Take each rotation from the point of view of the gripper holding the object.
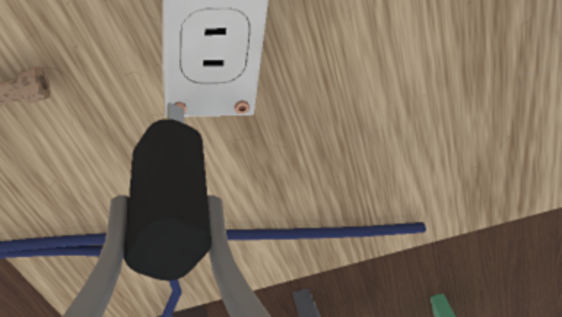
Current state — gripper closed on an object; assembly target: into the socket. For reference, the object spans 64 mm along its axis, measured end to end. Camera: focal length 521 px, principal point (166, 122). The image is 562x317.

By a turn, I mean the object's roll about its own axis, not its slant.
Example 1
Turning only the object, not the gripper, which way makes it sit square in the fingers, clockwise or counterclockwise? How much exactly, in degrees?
counterclockwise, 29 degrees
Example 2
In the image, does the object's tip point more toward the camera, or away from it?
away
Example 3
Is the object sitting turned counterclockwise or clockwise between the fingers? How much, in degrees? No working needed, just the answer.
clockwise, 29 degrees
